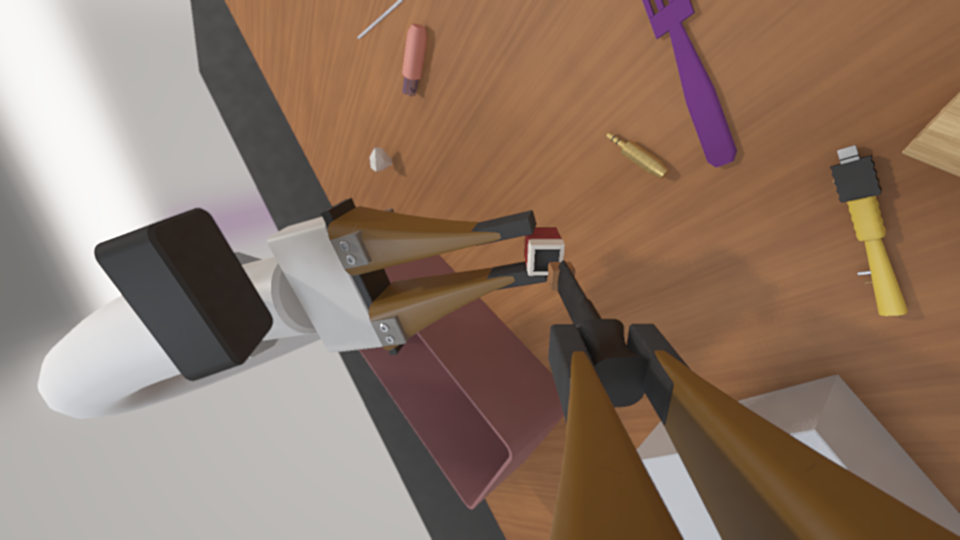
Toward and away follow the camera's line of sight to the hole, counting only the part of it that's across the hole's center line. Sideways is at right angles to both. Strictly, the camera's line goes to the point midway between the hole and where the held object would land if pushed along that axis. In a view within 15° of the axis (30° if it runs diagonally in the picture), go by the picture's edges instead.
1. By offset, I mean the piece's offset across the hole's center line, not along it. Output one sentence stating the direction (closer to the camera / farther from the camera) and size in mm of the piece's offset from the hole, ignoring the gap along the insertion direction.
The piece is 2.8 mm farther from the camera.

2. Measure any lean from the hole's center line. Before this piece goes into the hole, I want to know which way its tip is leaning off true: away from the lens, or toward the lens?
Toward the lens

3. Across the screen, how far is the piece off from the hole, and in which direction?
3.5 mm to the right

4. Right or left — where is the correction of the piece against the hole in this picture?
Left

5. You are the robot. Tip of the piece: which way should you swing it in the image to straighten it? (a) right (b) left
a

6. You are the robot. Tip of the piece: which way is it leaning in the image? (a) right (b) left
b
